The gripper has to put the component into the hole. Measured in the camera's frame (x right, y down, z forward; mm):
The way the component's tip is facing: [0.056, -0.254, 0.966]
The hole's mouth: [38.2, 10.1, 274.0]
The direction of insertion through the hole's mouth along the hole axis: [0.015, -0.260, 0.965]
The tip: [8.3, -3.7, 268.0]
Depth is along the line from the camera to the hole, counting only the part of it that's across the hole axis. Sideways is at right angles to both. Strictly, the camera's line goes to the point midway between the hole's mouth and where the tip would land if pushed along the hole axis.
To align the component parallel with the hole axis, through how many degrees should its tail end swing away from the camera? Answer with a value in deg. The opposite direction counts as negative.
1
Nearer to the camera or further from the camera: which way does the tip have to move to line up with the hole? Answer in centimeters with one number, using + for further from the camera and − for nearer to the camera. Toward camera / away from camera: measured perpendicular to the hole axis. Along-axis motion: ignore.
2.20
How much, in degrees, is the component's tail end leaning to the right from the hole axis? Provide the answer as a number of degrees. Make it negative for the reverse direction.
-2
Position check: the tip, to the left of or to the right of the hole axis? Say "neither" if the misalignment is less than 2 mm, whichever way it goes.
left
